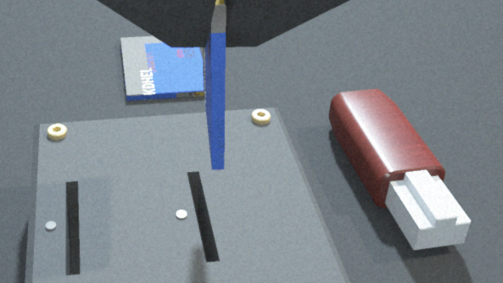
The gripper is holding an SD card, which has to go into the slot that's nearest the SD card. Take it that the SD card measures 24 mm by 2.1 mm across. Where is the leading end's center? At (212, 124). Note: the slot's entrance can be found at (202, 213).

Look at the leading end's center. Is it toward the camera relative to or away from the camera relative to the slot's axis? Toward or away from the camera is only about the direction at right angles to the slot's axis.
away

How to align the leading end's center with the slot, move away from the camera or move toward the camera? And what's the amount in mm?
toward, 2.2 mm

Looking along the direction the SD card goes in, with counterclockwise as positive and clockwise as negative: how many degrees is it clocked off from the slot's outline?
-6°

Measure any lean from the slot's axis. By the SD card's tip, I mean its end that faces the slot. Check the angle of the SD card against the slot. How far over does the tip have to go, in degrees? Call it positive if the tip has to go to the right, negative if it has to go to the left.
-2°

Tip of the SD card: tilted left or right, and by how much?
Right by 2°
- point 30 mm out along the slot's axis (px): (207, 86)
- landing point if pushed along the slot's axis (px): (209, 205)
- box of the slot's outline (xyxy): [186, 171, 219, 262]
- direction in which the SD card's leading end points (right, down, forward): [0.04, 0.81, 0.59]

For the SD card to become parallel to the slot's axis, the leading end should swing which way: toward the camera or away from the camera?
toward

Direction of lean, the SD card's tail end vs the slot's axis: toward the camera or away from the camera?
toward
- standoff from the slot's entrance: 20.3 mm
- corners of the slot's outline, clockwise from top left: (186, 172), (198, 171), (219, 261), (206, 262)
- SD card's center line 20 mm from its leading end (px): (212, 31)
